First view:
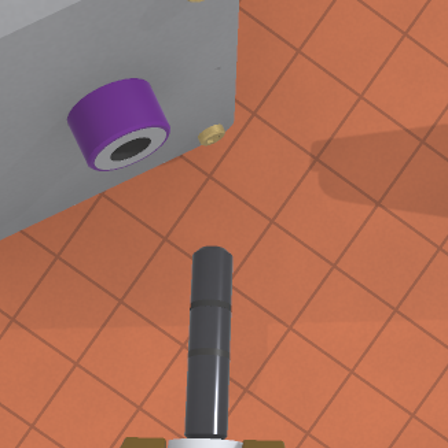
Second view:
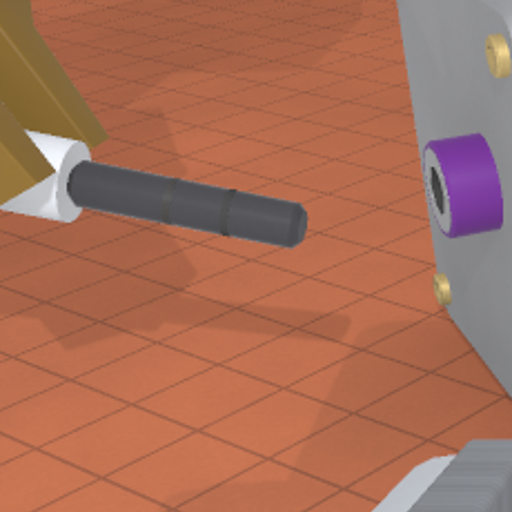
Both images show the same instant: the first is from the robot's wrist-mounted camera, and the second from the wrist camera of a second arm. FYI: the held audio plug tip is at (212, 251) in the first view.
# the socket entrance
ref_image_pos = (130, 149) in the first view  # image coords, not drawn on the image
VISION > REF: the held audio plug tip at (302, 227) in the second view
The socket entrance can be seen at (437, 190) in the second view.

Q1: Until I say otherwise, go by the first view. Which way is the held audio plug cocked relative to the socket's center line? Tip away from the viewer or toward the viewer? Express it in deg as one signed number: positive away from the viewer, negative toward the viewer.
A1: 16

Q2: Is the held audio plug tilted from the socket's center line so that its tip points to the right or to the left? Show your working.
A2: Tip at (212, 251)
30 mm back along its center line: (205, 442)
If it were straight, that would be at (295, 423)
The difference has a component of 86.7 px to the left
At about 6.56 px/mm, that's 86.7 / 6.56 = 13.2 mm
Its tail end leans asin(13.2 / 30) = 26° that way, so its tip points to the right
Final answer: Right

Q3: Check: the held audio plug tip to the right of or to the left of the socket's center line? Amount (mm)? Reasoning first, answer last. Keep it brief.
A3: Tip at (212, 251), socket at (130, 149)
Gap along the axis ≈ 19.8 mm
Pushed straight in, it lands at (158, 136)
Its miss has a component of 30.2 px to the right
Scale that way ≈ 6.43 px/mm
Offset = 30.2 / 6.43 = 4.7 mm
Final answer: 4.7 mm right
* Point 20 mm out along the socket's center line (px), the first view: (186, 265)
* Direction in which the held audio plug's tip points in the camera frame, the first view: [0.03, -0.98, 0.21]
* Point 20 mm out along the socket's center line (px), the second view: (294, 216)
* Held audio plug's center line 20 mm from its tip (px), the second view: (151, 197)
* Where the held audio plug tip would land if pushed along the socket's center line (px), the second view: (446, 201)

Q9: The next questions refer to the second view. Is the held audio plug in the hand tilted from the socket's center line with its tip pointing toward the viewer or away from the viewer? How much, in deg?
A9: 22 degrees toward

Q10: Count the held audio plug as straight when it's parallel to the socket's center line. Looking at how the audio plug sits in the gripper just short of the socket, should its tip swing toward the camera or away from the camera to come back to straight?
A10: Its tip should swing 22° away from the camera.

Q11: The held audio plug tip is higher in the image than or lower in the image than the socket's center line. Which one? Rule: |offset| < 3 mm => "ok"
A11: ok

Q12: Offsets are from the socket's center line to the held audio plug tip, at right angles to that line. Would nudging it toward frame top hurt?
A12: No
